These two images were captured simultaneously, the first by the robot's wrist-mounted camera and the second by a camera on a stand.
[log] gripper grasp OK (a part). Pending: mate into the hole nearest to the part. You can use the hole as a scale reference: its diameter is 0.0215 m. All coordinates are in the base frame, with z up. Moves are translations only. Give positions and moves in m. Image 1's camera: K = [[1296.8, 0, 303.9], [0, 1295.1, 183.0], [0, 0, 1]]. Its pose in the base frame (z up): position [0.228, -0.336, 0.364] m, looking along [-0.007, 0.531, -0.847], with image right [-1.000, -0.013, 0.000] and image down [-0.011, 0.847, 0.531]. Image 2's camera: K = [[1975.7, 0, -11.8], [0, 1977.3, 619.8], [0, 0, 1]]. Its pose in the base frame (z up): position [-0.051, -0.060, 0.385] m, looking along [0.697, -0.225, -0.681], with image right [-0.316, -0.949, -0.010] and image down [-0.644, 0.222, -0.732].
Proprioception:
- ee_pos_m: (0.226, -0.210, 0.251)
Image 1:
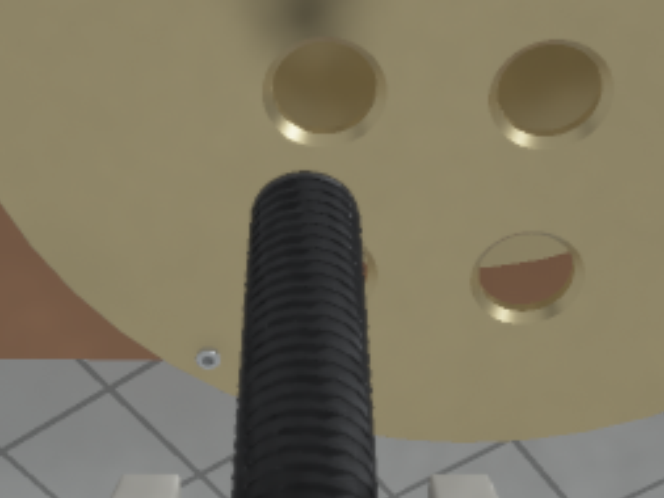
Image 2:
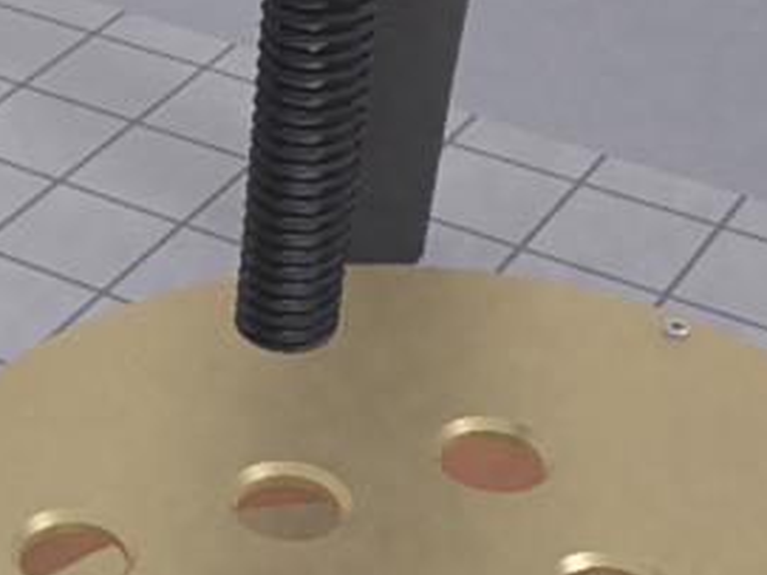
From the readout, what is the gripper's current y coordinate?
-0.210 m

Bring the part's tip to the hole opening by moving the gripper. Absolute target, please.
(0.222, -0.213, 0.211)
